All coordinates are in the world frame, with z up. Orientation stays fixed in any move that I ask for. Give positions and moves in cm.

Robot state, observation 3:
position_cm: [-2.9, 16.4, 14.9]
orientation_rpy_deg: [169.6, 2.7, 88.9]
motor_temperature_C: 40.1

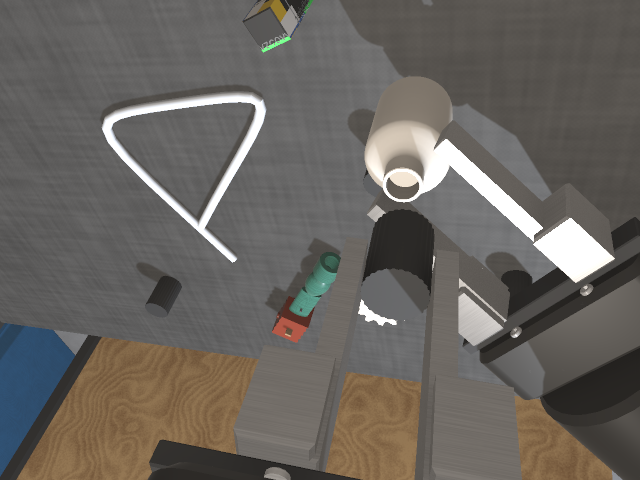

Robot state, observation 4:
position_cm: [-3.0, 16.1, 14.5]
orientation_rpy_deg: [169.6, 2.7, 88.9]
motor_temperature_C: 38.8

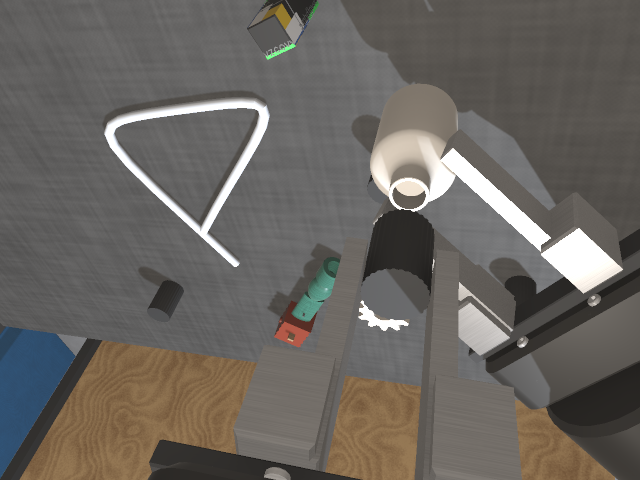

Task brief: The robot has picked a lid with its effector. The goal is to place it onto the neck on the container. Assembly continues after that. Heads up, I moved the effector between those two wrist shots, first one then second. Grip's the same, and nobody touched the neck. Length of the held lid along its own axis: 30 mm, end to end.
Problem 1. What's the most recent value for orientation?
[169.6, 2.7, 88.9]
